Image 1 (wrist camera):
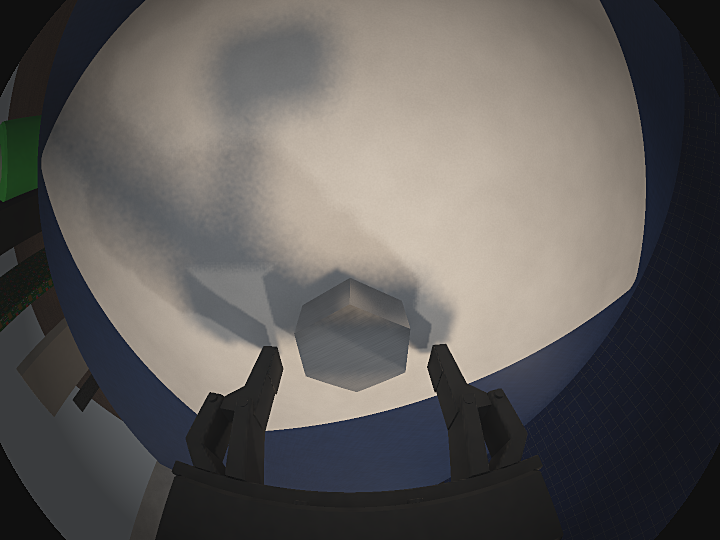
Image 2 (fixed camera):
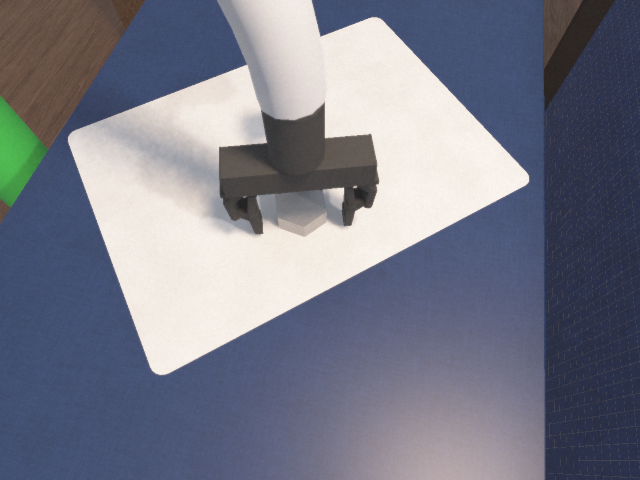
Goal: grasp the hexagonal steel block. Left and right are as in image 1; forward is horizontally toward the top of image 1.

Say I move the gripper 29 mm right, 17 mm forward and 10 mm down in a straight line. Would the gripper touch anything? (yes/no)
yes
